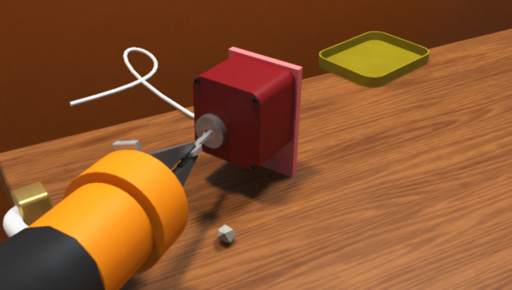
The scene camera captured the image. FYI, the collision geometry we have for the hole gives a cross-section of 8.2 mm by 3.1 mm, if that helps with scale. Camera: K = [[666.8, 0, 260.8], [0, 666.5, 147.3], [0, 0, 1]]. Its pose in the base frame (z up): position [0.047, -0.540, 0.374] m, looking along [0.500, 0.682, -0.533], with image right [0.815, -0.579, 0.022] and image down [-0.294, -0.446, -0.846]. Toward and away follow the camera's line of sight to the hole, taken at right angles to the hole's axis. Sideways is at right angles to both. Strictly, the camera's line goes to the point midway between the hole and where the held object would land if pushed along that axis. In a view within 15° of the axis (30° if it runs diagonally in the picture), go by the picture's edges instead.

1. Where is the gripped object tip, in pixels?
(210, 131)

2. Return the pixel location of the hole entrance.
(208, 132)

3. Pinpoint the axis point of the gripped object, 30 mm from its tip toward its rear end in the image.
(195, 144)

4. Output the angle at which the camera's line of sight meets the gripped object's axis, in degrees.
32.8°

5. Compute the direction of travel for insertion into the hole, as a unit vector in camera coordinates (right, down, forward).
[0.55, -0.44, 0.71]

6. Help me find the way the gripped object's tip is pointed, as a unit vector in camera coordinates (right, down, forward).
[0.33, -0.39, 0.86]

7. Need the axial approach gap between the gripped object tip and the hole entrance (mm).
3.5 mm

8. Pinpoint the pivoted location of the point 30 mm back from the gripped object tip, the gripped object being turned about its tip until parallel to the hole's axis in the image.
(188, 146)

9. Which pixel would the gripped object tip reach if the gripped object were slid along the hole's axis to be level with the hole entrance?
(212, 130)

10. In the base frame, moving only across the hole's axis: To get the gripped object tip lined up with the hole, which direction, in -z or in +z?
-z

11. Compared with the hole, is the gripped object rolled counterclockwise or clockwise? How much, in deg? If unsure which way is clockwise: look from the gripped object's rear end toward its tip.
Unclear from this view: somewhere between 1.0° clockwise and 38.0° counterclockwise. A closer look or another angle would help.

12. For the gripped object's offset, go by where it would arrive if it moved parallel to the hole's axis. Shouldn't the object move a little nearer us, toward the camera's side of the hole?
No

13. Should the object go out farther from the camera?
Yes

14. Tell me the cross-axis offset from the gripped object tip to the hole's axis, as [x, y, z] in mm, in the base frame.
[-1.5, 3.8, -4.0]

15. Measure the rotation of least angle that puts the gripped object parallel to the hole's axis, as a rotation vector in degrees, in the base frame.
[3, -7, -13]

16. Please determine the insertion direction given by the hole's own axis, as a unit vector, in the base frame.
[0.93, 0.36, 0.00]

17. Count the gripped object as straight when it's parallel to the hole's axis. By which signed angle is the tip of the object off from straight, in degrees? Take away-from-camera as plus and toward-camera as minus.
+14.5°

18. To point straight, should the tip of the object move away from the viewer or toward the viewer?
toward
